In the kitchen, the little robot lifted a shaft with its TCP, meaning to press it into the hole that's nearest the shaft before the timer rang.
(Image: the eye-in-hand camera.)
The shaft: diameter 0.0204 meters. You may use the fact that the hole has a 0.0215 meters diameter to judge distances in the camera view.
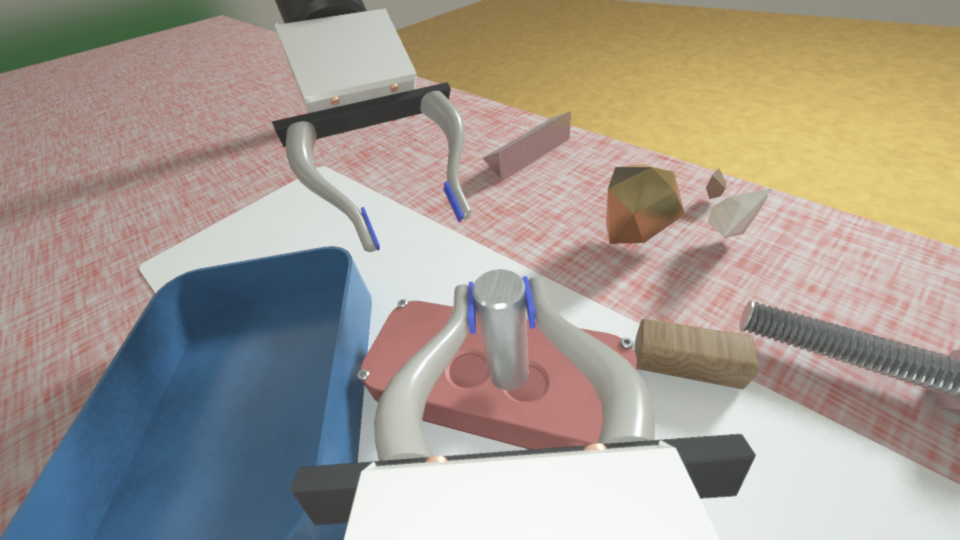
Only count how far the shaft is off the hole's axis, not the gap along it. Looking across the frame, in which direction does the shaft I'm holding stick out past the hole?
To the left.
